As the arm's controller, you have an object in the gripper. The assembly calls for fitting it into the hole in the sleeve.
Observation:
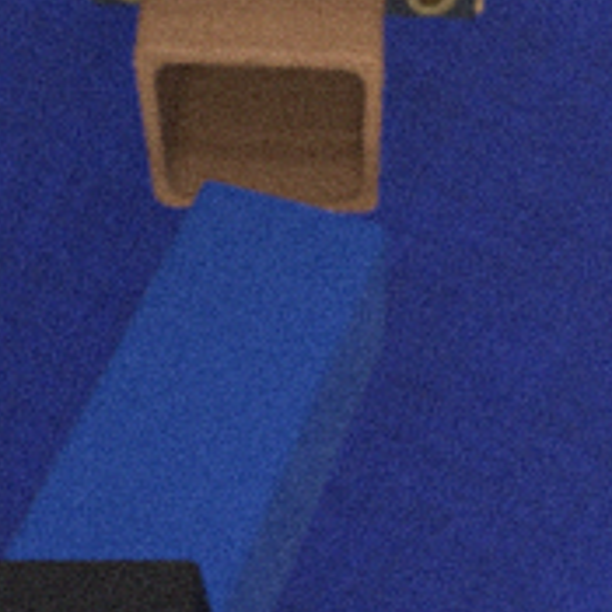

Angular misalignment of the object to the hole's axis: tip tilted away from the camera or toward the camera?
Away

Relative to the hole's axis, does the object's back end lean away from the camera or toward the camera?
Toward

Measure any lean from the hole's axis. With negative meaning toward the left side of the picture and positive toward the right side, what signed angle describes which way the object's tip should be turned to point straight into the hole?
-17°

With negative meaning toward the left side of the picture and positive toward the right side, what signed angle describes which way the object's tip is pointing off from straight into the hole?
+17°

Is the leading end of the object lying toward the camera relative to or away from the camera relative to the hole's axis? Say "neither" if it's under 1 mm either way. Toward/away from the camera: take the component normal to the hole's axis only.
Away

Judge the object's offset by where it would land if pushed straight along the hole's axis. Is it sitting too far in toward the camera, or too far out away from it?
Too far out away from it

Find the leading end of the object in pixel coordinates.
(298, 262)

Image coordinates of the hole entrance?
(262, 137)

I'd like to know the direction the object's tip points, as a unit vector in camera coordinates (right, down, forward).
[0.29, -0.79, 0.54]

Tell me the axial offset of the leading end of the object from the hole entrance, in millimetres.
11.9 mm

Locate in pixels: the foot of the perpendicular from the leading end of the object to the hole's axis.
(256, 241)

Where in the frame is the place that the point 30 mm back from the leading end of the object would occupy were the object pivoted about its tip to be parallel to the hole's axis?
(284, 561)

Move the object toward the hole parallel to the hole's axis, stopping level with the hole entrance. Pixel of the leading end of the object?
(303, 159)
